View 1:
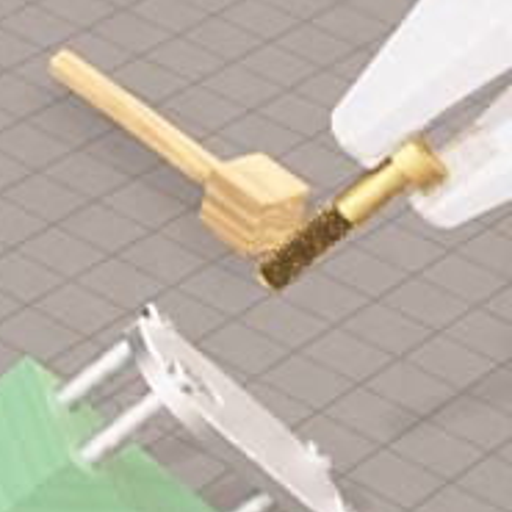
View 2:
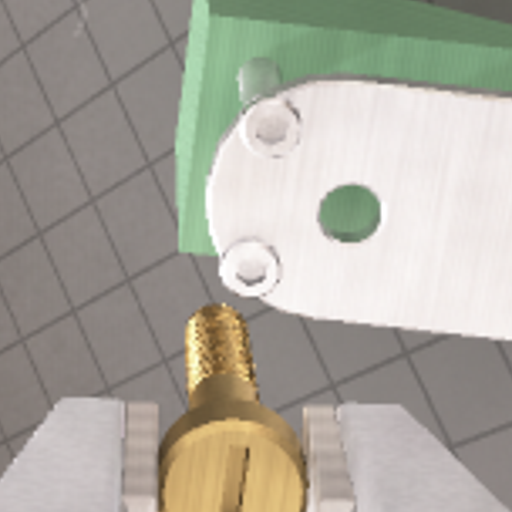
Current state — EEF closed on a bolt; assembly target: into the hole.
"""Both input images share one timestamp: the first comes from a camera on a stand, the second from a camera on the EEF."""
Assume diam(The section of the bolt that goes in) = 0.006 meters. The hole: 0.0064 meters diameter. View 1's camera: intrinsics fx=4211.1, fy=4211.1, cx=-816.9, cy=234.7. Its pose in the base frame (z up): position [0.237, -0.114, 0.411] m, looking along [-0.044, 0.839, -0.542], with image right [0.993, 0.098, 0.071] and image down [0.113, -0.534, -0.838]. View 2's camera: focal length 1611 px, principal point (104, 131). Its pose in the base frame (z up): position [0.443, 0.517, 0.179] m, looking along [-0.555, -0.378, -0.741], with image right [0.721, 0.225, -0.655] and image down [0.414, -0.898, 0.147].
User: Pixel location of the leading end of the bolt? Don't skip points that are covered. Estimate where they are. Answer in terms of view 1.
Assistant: (264, 279)
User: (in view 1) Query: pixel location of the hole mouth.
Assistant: (207, 389)
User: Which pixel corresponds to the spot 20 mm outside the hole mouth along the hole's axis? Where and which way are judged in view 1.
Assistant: (305, 310)
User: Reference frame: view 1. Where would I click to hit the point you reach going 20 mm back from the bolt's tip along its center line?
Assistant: (365, 196)
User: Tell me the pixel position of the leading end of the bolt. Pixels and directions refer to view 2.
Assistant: (216, 332)
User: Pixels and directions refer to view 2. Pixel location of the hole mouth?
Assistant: (351, 215)
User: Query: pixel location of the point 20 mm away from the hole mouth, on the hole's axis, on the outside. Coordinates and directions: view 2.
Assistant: (375, 287)
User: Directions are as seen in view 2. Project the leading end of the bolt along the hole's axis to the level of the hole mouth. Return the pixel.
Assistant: (210, 252)
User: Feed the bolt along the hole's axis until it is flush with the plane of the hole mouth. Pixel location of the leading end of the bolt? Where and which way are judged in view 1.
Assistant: (161, 363)
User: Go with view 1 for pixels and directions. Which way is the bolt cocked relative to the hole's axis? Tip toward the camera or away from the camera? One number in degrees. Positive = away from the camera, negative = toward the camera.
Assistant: -1
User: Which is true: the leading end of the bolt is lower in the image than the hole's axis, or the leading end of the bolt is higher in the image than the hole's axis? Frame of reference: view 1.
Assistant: higher
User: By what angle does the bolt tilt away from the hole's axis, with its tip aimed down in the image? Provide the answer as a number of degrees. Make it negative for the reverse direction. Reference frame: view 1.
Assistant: 1
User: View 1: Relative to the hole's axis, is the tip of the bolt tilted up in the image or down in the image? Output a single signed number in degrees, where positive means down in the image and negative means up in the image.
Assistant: 1
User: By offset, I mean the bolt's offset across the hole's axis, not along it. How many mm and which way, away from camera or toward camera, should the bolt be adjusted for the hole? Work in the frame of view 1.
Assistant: 13 mm away from the camera.
